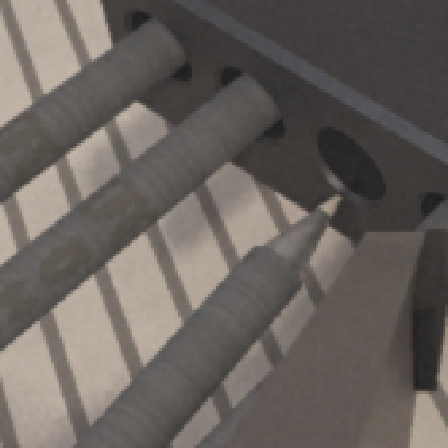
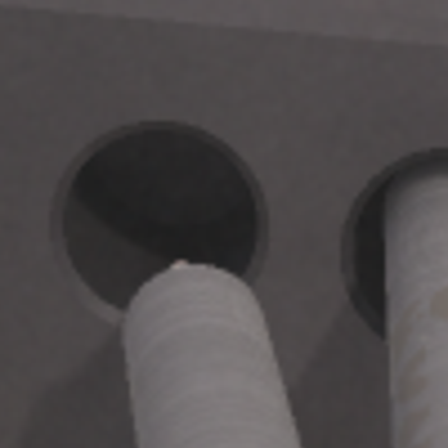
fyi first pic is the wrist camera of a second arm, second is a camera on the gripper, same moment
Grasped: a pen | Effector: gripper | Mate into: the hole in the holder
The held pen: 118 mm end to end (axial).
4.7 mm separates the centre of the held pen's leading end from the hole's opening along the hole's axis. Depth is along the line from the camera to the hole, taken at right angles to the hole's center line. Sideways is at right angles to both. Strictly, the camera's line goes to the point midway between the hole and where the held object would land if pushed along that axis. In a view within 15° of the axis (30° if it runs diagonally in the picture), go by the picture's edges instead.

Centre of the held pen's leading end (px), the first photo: (338, 197)
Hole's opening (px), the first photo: (347, 167)
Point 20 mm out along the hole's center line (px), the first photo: (261, 245)
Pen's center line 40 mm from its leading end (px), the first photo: (175, 383)
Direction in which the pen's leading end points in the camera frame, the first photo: [0.49, -0.62, 0.61]
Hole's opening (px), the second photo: (159, 228)
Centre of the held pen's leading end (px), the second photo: (180, 268)
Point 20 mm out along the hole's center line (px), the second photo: (142, 301)
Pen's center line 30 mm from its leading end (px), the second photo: (207, 394)
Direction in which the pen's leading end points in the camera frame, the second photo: [-0.11, -0.33, 0.94]
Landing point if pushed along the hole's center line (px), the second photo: (183, 251)
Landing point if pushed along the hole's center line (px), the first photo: (357, 179)

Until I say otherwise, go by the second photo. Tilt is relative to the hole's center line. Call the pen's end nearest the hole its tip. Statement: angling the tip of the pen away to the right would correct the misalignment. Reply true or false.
true

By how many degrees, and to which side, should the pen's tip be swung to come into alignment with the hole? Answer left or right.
6 degrees, right

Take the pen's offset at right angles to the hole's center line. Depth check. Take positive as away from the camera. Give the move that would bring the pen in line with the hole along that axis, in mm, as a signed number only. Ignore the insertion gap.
-1.4

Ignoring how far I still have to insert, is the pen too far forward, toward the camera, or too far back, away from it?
It's too far back.

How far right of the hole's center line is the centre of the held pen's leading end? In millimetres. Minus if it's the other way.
2.2

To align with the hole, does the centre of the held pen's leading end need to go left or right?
Left
